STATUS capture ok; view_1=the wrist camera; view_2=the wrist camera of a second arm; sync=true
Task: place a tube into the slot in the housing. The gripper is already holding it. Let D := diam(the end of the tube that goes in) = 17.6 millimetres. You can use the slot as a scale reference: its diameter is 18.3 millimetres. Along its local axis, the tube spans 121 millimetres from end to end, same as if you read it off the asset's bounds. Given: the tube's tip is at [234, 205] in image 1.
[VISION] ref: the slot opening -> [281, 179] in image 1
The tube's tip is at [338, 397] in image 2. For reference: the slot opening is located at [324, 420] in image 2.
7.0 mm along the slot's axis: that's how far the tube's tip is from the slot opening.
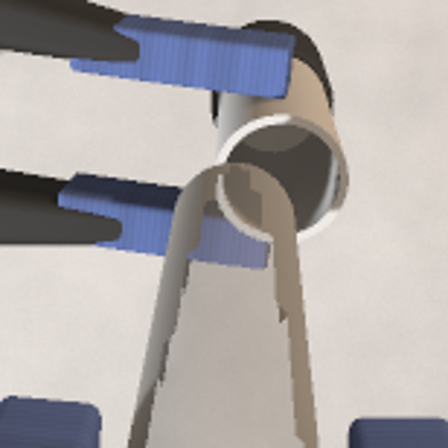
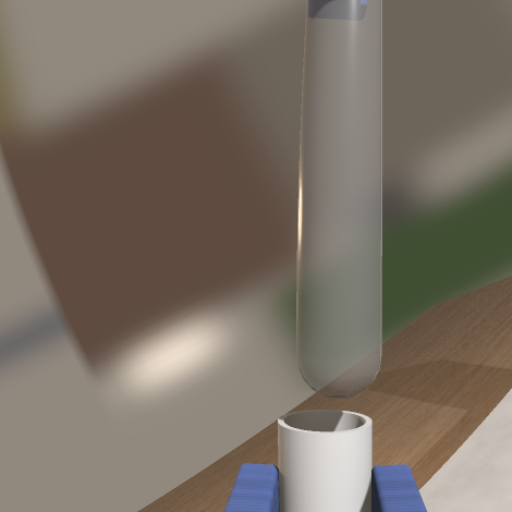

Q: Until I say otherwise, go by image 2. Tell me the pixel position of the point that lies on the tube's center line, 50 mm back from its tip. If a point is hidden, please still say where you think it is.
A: [340, 159]

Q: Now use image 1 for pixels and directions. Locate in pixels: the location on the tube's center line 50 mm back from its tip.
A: [229, 322]

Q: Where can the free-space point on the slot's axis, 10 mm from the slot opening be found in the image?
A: [283, 197]

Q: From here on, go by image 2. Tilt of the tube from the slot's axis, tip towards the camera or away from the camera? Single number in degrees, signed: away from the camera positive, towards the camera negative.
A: 1

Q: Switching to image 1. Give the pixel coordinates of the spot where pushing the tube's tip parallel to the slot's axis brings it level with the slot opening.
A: [234, 193]

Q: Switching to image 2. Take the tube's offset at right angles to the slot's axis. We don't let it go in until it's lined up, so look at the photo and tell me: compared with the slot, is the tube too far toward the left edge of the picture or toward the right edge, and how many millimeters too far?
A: Toward the right edge, 3.0 mm

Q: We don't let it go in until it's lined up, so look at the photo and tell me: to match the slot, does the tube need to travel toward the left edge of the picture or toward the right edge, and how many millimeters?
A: Toward the left edge, 3.0 mm

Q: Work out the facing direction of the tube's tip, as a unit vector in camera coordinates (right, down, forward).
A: [-0.01, 0.99, -0.12]

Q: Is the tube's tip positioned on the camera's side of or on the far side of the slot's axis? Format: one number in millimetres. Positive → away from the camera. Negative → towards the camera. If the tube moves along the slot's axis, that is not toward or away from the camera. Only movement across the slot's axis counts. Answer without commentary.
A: -6.9

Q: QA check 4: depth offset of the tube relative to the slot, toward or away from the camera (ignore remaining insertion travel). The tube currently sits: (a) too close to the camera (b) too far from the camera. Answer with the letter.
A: a

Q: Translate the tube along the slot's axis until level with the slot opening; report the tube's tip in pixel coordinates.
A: [338, 429]

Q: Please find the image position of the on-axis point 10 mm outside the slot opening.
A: [324, 377]

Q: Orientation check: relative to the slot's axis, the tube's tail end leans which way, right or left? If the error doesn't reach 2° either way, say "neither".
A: neither

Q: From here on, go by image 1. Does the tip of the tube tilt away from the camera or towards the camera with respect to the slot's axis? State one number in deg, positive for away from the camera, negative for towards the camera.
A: 0
